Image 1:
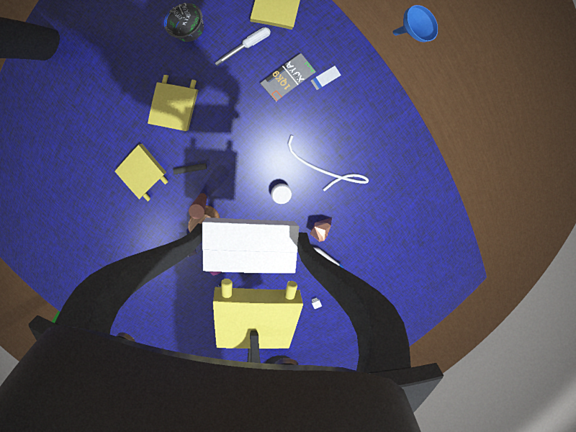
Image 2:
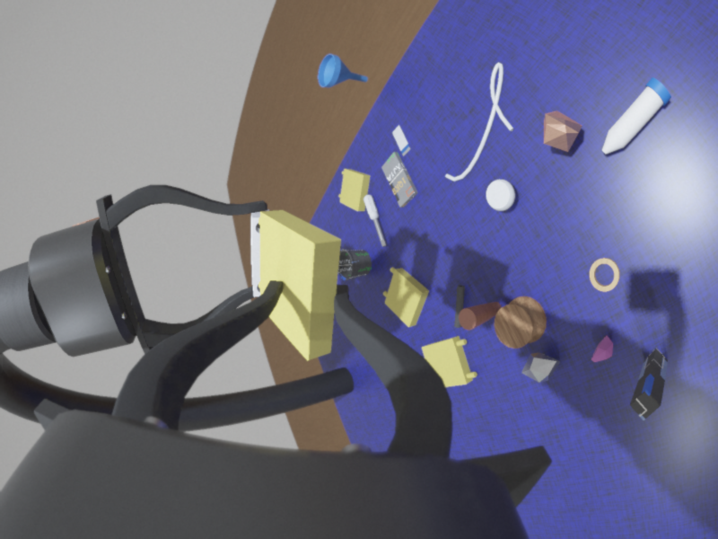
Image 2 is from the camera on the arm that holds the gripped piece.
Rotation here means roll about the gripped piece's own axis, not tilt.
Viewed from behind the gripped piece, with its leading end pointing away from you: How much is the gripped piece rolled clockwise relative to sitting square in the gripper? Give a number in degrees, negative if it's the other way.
1.7

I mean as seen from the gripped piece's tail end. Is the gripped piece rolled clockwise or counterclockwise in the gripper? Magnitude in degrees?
clockwise, 1.7°
